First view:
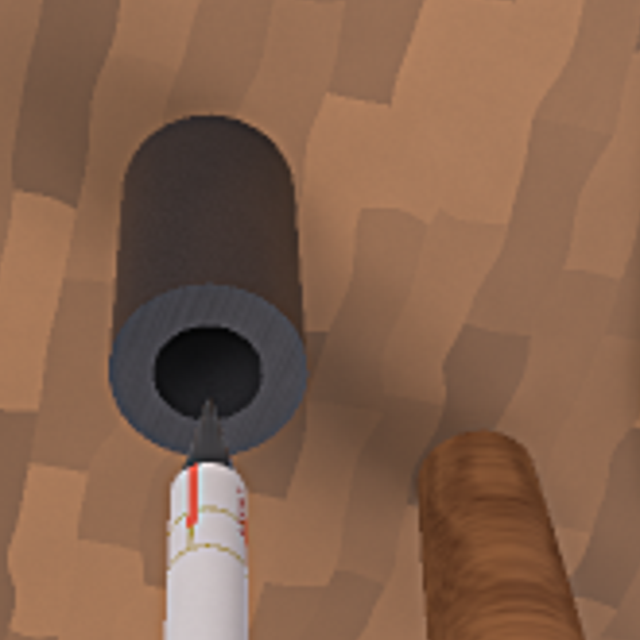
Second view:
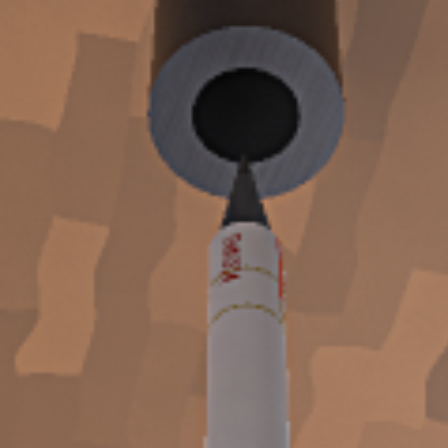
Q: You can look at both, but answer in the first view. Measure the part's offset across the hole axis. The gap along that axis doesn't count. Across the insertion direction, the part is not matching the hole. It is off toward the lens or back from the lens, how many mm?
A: Toward the lens, 1.1 mm.
